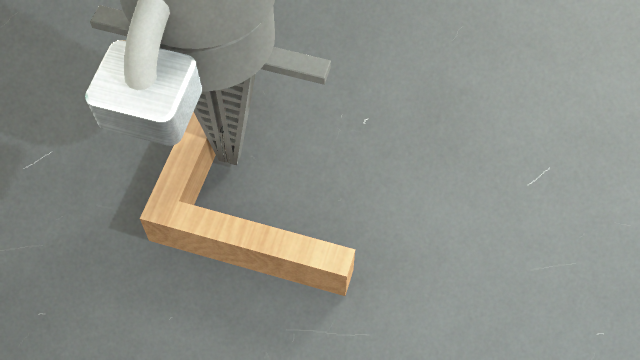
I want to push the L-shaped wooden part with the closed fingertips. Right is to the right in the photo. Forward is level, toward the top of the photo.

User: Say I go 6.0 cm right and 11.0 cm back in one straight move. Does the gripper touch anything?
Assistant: Yes.
